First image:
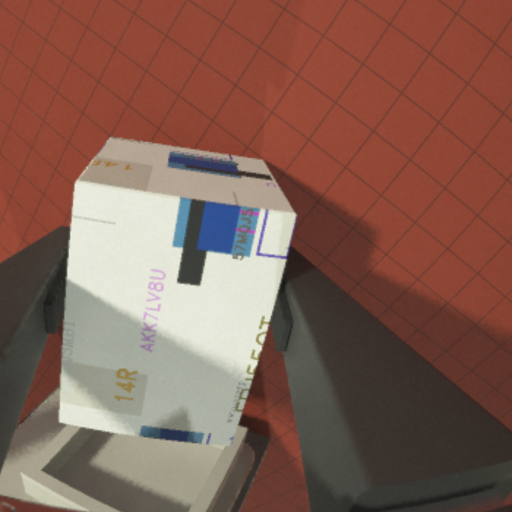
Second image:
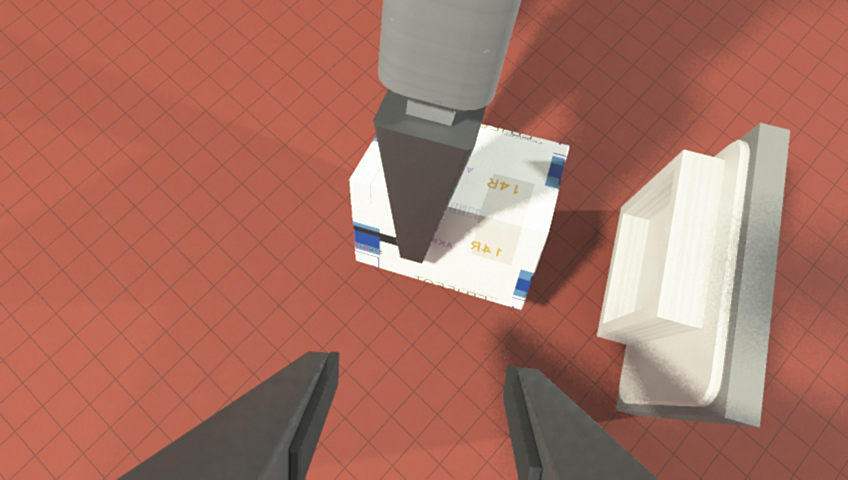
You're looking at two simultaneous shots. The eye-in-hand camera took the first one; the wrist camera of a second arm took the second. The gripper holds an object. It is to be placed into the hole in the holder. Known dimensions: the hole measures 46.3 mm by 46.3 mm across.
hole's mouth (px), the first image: (140, 454)
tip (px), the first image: (150, 384)
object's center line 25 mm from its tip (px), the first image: (162, 316)
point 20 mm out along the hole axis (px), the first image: (142, 417)
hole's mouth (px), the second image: (636, 252)
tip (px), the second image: (545, 229)
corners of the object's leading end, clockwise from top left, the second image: (569, 145), (547, 233), (521, 310), (543, 226)
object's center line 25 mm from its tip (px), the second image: (478, 211)
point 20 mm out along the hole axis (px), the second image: (580, 237)
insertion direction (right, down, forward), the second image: [0.96, 0.26, -0.06]
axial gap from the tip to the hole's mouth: 32.5 mm
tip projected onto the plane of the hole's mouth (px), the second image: (633, 252)
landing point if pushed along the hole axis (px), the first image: (146, 449)

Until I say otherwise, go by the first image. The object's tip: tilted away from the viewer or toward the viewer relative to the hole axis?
toward

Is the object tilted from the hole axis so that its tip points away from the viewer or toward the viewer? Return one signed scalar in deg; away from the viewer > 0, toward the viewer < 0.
-4

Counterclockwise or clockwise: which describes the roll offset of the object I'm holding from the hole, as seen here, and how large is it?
Counterclockwise, 23°.

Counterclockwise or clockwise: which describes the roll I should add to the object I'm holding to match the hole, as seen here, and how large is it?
Clockwise, 23°.

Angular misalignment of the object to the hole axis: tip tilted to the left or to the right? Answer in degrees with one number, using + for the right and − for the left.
-5

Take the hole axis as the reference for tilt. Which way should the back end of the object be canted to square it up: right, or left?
It should be canted left.

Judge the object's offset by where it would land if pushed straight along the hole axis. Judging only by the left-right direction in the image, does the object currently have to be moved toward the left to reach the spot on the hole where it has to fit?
Yes

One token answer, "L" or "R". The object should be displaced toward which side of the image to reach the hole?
L

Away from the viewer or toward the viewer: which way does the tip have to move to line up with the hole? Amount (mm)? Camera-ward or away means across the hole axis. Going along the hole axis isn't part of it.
2.4 mm toward

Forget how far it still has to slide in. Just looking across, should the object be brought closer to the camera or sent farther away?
closer

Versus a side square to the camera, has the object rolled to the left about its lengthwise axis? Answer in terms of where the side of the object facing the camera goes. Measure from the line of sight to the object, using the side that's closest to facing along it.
no

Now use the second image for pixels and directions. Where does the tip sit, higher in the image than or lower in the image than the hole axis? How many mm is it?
0.4 mm lower
